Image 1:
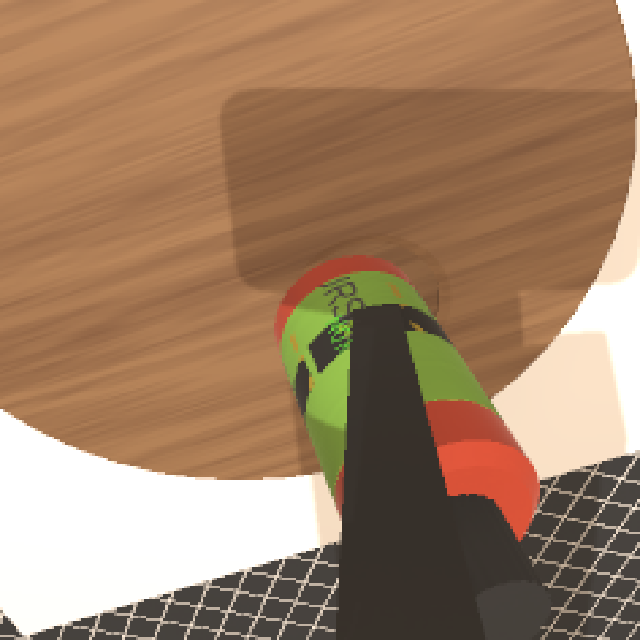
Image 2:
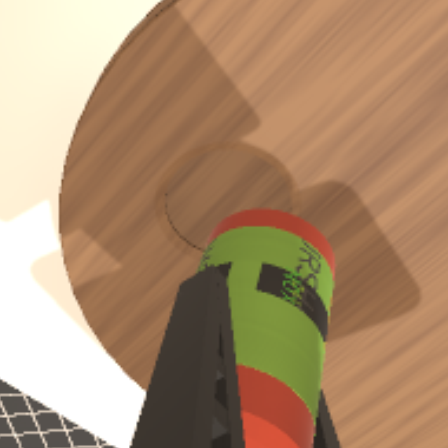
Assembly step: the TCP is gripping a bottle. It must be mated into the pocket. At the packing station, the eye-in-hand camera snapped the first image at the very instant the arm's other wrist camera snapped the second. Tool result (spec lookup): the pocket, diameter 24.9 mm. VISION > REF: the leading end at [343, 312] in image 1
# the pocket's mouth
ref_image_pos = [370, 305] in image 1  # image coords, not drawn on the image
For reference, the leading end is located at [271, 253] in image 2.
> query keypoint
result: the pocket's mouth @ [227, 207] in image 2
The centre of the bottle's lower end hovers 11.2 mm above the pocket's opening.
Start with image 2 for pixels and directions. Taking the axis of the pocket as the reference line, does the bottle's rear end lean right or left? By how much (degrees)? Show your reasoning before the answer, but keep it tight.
Leading end at [271, 253]
30 mm back along its center line: [241, 382]
If it were straight, that would be at [275, 372]
The difference has a component of 34.1 px left
At about 6.66 px/mm, that's 34.1 / 6.66 = 5.1 mm
Its rear end leans asin(5.1 / 30) = 10° that way, so its leading end points right
Answer: Left, 10°

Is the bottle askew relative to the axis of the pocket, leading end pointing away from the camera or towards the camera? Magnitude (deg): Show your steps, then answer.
Leading end at [271, 253]
30 mm back along its center line: [241, 382]
If it were straight, that would be at [275, 372]
The difference has a component of 14.0 px away from the camera
At about 4.88 px/mm, that's 14.0 / 4.88 = 2.9 mm
Its rear end leans asin(2.9 / 30) = 6° that way, so its leading end points towards the camera
Answer: Towards, 6°

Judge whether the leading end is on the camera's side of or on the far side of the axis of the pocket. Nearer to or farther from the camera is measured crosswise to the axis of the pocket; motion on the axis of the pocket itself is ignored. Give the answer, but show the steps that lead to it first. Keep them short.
Image 2: leading end at [271, 253], pocket at [227, 207]
Image 1: leading end at [343, 312], pocket at [370, 305]
Let g be the gap along the axis, d the offset away from image 2's camera, and s the offset to the right in image 2
s ≈ 8.4 mm
In image 2 it looks 7.9 mm out along the axis: 0.54 g + 0.84 d - 0.04 s = 7.9
In image 1 it looks 0.2 mm out along the axis: 0.57 g - 0.62 d - 0.54 s = 0.2
Solving: g = 11.2 mm, d = 2.6 mm
Answer: Far side
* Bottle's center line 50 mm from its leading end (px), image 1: [470, 562]
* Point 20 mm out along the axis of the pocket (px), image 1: [385, 378]
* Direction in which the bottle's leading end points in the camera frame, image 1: [-0.26, -0.44, 0.86]
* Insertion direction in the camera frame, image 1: [-0.06, -0.46, 0.89]
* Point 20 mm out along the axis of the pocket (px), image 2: [224, 269]
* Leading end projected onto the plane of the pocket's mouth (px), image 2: [270, 219]
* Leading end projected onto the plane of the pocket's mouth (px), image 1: [337, 275]

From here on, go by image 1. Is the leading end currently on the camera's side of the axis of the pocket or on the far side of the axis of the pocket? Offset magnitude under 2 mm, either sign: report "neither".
Camera's side

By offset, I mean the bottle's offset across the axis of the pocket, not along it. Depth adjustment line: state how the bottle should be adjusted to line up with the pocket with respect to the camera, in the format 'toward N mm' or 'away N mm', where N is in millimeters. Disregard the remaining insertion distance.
away 7.4 mm
